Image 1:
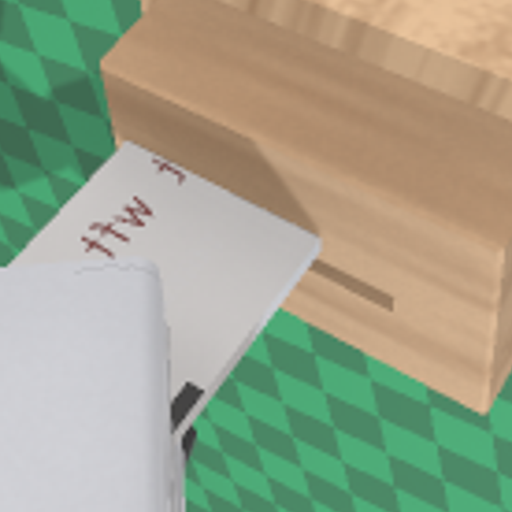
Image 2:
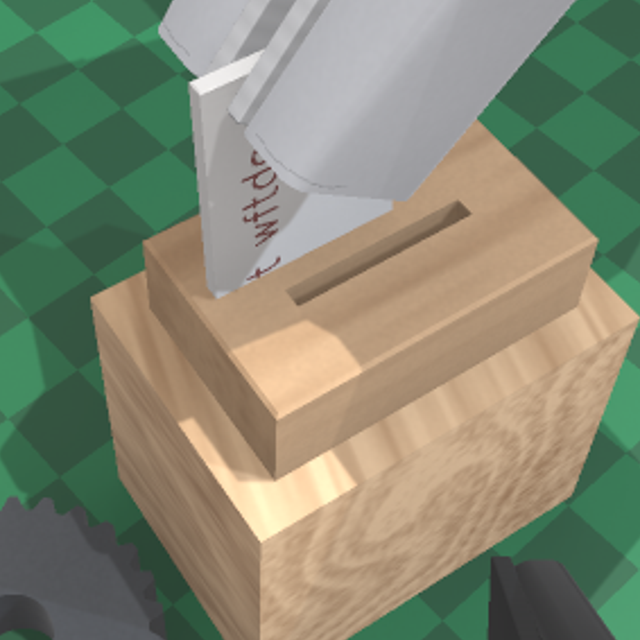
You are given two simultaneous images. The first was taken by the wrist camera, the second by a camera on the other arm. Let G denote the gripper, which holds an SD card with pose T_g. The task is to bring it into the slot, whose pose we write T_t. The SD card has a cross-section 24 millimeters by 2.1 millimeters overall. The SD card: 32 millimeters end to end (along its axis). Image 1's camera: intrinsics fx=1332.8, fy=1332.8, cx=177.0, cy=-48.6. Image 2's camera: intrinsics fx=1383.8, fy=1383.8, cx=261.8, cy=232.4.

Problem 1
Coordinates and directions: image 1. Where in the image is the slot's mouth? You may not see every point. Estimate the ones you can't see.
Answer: [287, 251]

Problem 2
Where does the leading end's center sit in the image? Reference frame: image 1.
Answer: [221, 192]

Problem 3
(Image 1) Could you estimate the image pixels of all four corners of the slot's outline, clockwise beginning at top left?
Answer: [188, 194], [394, 297], [393, 312], [190, 209]

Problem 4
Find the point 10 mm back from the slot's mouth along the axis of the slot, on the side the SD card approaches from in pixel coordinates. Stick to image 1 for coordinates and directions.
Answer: [234, 324]

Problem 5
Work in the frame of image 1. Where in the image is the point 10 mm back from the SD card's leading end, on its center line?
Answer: [164, 259]

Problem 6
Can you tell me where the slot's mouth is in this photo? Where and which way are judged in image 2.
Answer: [380, 251]

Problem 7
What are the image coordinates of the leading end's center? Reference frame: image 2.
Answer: [301, 248]

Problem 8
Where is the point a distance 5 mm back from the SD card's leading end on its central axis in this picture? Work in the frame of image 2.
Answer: [301, 220]

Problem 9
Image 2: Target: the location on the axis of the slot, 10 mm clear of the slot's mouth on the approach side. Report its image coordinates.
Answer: [387, 195]

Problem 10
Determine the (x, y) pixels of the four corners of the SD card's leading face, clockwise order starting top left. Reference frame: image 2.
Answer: [207, 288], [381, 199], [391, 210], [216, 300]

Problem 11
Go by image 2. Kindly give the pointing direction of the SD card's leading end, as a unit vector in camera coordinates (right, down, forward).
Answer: [0.03, 0.64, 0.76]

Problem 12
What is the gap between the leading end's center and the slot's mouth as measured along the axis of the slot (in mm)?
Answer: 0.3 mm

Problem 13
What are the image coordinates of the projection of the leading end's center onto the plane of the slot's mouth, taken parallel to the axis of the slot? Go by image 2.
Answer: [301, 250]

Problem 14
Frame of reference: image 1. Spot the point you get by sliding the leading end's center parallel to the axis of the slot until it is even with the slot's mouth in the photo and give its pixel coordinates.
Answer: [222, 190]

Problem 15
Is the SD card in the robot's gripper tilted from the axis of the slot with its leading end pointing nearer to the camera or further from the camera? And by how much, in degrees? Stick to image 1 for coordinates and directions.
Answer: Further, 2 degrees

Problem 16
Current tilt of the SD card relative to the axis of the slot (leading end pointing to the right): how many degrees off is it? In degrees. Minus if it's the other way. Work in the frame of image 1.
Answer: 1

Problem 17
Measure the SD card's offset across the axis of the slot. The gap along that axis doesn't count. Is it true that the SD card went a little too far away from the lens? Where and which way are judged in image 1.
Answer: No

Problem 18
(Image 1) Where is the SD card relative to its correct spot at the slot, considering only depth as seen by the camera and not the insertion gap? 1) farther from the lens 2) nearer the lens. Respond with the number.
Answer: 2

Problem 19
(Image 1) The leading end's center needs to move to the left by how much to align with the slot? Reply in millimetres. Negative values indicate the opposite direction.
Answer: -9.0
